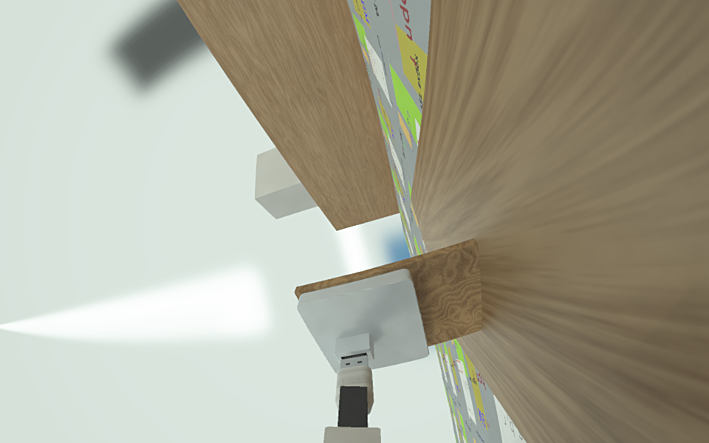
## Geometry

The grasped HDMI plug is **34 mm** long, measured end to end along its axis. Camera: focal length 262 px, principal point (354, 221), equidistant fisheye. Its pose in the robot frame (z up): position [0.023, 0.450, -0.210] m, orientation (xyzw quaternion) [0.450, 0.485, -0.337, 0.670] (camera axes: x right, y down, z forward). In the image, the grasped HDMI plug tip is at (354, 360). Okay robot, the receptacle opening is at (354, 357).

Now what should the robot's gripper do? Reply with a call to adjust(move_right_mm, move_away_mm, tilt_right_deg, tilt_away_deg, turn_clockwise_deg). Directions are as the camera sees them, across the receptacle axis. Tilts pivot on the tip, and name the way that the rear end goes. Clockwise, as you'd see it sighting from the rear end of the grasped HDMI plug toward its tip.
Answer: adjust(-0.2, 3.2, -1, 5, -3)

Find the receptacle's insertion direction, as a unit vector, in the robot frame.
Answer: [0.00, -1.00, 0.00]

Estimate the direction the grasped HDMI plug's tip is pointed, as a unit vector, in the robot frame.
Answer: [0.07, -1.00, 0.03]

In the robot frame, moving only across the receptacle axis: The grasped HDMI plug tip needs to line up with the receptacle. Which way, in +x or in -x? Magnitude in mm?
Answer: +x, 3.0 mm
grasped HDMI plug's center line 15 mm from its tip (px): (354, 381)
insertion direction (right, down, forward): [0.02, -0.37, 0.93]
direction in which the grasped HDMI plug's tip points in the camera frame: [0.01, -0.29, 0.96]
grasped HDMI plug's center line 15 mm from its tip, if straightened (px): (354, 382)
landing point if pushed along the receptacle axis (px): (355, 354)
